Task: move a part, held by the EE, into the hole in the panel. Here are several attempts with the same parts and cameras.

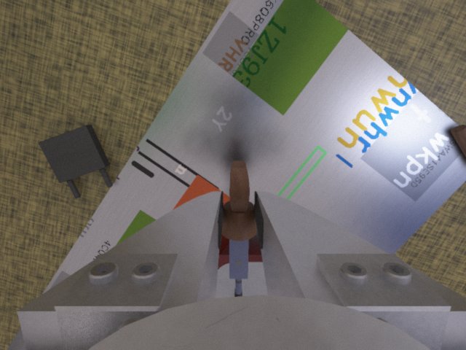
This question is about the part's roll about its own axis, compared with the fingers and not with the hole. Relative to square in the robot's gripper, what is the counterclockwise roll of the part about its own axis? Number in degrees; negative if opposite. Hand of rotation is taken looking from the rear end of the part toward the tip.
0.0

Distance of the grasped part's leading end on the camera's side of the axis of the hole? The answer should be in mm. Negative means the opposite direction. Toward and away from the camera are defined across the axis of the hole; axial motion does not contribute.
0.0

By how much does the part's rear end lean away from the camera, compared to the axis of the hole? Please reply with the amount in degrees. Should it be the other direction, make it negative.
0.0

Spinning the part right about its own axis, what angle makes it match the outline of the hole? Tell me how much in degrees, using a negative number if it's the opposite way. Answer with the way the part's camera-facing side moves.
0.0

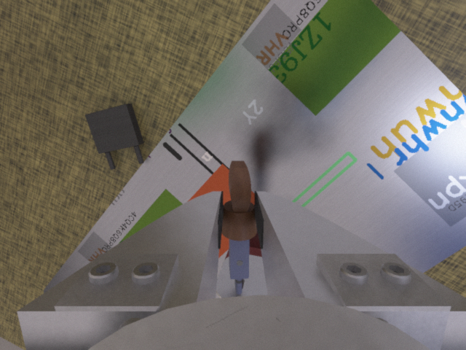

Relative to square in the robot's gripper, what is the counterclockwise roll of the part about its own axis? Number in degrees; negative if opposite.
4.1

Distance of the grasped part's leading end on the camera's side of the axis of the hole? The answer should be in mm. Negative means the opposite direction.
5.8

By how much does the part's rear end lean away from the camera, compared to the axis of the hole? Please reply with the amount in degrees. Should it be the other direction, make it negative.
2.4

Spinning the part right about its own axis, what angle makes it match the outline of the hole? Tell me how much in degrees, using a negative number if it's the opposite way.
-14.7

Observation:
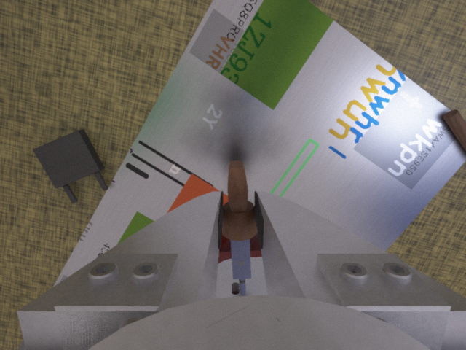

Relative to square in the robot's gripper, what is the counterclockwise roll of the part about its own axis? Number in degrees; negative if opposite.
0.0

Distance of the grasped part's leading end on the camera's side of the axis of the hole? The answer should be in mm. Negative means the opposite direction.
1.4

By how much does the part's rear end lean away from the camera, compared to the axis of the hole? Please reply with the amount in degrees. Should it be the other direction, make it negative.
0.0

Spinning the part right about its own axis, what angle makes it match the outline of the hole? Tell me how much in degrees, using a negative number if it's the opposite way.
0.0

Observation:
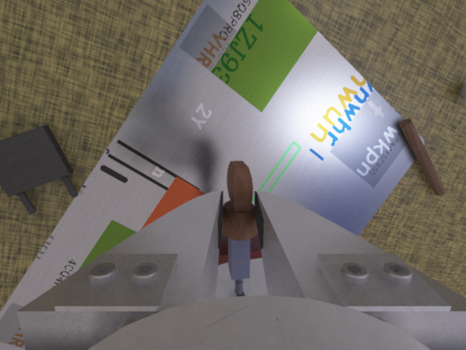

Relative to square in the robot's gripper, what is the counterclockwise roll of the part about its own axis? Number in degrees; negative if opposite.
8.8

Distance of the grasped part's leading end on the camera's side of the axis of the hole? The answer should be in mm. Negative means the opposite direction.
-2.9

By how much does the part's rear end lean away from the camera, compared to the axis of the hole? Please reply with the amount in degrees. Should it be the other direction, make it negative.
0.2

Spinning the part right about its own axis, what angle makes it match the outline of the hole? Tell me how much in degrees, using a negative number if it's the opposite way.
5.4

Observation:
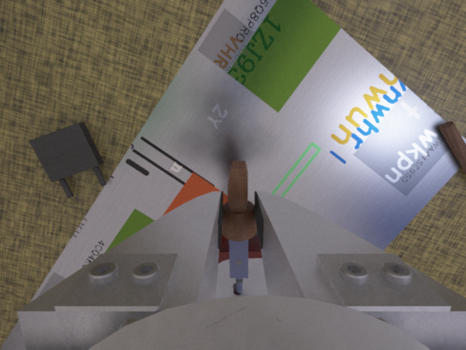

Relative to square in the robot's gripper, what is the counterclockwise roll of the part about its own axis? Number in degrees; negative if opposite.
-3.1

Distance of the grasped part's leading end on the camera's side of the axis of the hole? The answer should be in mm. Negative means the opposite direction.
-0.3

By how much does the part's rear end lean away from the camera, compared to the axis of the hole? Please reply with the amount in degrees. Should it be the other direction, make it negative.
-1.6

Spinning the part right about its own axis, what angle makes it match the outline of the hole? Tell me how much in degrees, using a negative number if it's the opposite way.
5.5

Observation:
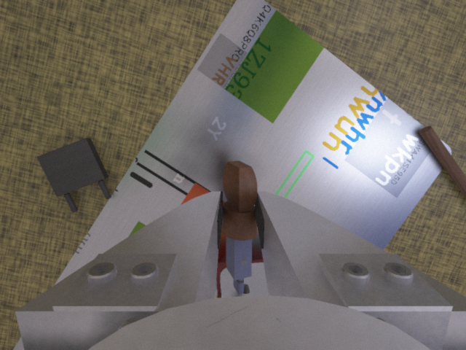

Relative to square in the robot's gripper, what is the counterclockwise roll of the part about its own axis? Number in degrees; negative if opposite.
21.6

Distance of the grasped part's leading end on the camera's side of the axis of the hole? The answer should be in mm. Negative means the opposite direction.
3.6

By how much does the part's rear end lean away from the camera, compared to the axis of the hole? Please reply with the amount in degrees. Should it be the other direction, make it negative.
-6.6

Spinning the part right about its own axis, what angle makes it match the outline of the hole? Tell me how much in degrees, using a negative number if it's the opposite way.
-16.5

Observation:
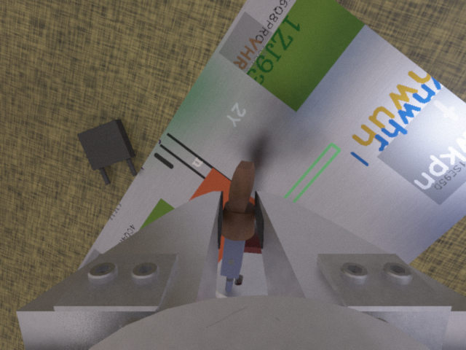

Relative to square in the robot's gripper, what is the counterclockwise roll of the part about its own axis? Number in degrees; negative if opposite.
-10.6

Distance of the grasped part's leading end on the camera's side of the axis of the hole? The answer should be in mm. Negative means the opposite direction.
7.5

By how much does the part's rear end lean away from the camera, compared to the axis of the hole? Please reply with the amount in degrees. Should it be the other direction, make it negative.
-1.8

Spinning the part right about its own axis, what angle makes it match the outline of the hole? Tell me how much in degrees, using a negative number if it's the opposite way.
1.4

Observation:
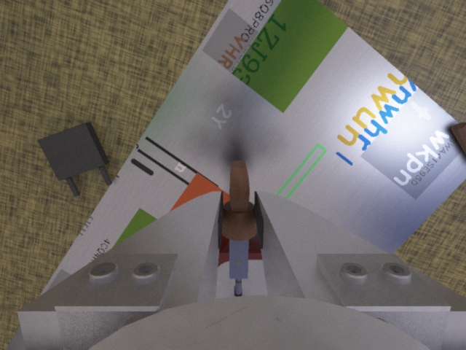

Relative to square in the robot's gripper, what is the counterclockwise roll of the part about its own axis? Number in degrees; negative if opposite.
0.0

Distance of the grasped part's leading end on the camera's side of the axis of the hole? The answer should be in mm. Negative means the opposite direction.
-0.2

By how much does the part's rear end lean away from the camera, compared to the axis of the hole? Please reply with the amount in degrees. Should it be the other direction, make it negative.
-0.1

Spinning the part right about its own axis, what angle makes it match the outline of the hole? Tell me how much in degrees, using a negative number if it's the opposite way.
0.0
